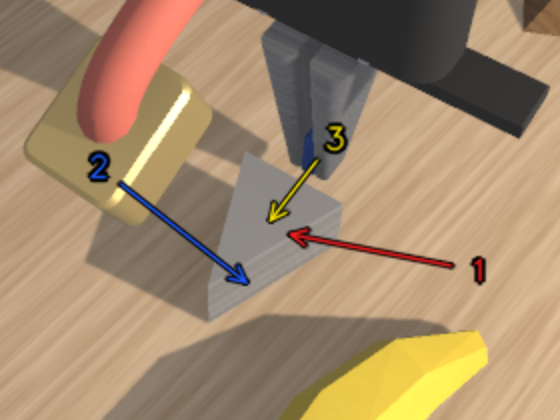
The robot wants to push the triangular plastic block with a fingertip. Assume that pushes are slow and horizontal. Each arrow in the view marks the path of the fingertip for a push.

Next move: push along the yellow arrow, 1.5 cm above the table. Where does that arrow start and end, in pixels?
From (317, 160) to (270, 220)

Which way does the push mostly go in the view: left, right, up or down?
down

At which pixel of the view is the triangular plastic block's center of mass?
(265, 231)

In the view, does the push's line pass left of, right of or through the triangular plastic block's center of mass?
Through it

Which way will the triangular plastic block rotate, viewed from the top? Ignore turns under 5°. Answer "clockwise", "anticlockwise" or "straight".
straight
